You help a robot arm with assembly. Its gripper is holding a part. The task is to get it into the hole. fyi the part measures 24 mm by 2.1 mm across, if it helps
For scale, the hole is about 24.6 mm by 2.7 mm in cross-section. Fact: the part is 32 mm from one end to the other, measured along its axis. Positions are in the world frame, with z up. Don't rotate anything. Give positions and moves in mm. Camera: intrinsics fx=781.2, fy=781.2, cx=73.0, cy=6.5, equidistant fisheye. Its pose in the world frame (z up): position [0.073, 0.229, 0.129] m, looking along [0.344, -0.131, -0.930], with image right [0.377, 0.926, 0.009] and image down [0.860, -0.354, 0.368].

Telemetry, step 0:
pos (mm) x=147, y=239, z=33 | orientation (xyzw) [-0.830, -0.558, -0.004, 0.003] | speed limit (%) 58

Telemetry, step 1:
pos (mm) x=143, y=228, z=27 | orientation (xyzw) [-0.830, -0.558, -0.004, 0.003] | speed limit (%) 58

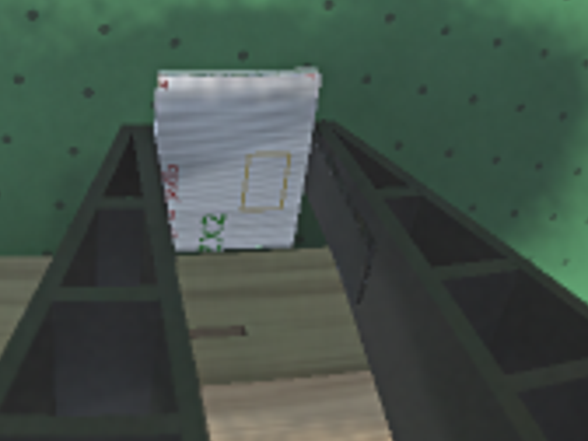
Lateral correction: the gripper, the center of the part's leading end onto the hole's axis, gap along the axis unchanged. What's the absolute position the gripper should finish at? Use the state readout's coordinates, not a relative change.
x=141, y=223, z=27
